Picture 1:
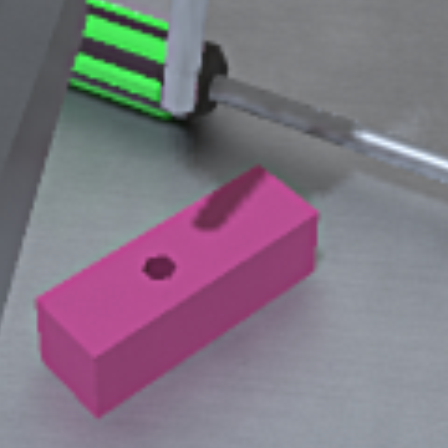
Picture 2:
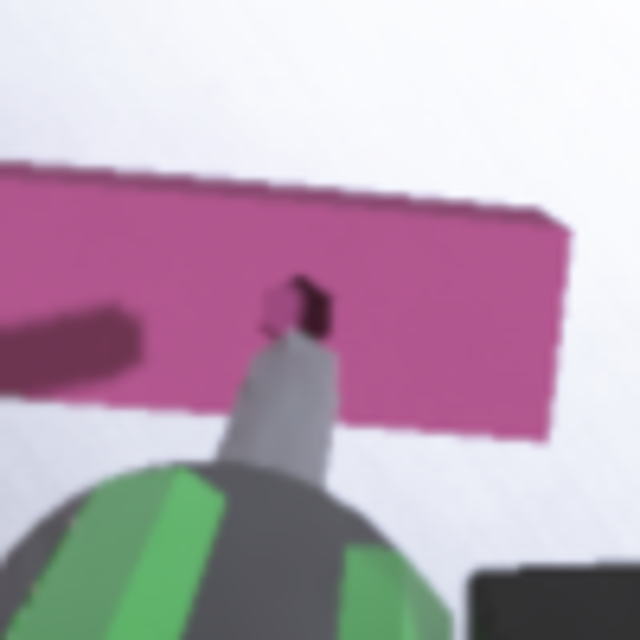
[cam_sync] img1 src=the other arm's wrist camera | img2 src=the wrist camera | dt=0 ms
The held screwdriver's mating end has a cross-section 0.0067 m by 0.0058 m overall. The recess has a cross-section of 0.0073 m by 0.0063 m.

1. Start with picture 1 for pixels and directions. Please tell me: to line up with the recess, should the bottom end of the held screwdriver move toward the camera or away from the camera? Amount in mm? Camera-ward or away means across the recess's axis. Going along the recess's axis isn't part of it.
toward, 0.8 mm

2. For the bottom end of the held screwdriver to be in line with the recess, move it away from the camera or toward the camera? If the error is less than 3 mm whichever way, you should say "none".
none

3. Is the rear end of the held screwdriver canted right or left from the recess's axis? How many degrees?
right, 5°

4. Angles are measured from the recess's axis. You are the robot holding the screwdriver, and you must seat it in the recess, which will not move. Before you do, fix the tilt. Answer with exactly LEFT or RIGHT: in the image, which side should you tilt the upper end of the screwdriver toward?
LEFT

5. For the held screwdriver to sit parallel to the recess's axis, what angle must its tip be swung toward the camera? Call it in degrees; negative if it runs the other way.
-4

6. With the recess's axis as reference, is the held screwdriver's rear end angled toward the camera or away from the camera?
away

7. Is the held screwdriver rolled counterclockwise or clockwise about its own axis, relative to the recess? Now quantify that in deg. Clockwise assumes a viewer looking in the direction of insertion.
counterclockwise, 7°
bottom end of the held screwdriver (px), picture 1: (178, 105)
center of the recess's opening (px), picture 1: (159, 267)
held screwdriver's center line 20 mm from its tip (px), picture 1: (188, 17)
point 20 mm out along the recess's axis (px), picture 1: (158, 197)
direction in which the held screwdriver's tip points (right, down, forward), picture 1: [-0.13, 0.85, 0.50]
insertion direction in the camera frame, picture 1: [-0.04, 0.82, 0.57]
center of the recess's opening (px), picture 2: (297, 314)
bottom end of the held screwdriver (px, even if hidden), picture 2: (294, 376)
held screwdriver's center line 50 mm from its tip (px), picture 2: (254, 528)
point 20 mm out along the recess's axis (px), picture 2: (315, 351)
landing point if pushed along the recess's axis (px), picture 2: (259, 290)
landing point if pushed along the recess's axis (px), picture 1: (178, 264)
